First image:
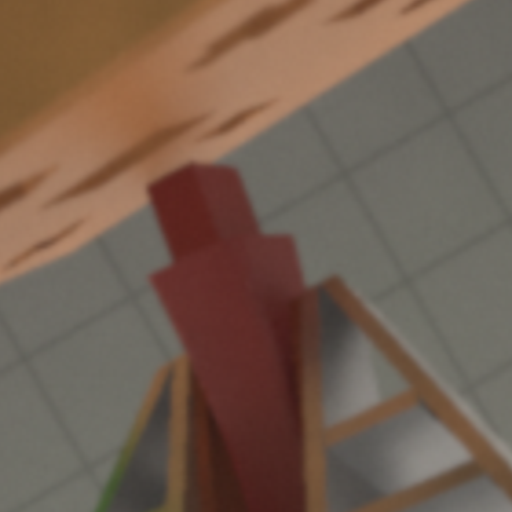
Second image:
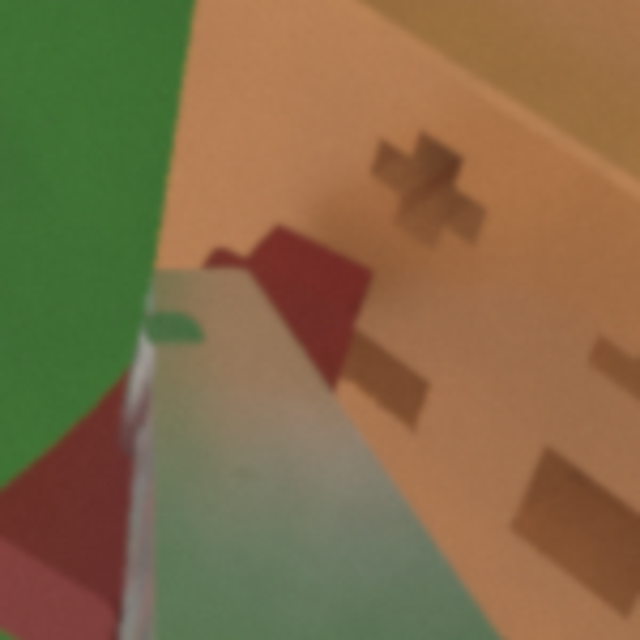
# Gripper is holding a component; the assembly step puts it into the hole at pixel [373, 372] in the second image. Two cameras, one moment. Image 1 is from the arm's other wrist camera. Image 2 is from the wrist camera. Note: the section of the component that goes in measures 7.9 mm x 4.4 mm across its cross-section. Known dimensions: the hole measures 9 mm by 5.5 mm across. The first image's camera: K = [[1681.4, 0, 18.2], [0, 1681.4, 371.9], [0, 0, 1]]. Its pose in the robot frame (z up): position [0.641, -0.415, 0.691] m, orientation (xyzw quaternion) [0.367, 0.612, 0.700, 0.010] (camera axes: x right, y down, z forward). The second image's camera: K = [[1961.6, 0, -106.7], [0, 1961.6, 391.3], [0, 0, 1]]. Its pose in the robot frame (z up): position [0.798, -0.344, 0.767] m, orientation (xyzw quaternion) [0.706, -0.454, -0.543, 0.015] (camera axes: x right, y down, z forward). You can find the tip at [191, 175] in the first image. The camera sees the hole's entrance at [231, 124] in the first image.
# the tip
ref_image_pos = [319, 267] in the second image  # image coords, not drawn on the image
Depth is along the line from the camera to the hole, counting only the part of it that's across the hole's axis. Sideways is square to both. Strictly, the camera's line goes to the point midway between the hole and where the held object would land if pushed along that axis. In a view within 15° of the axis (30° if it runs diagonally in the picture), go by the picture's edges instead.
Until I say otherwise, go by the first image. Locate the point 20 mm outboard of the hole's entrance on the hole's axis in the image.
[369, 359]
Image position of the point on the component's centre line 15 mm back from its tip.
[257, 352]
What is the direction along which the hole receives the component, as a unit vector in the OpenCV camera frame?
[-0.50, -0.86, 0.02]
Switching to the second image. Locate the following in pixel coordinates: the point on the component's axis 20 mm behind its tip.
[176, 432]
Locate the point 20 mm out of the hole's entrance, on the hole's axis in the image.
[184, 520]
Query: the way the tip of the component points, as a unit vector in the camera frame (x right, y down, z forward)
[0.59, -0.57, 0.57]
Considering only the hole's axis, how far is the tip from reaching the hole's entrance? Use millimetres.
1.1 mm
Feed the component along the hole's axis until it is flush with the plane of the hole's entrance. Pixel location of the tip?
[330, 260]
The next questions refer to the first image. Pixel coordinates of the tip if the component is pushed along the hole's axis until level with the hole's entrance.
[183, 162]
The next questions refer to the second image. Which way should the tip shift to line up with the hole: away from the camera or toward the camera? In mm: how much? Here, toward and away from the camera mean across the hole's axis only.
4.3 mm away
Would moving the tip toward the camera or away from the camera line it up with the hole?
away
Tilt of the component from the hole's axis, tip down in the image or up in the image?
up
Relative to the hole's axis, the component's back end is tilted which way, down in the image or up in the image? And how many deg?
9° down
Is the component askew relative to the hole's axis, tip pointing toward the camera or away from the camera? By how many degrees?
10° away
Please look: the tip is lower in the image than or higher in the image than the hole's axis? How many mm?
8.3 mm higher
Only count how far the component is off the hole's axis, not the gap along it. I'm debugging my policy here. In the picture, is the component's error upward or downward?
Upward
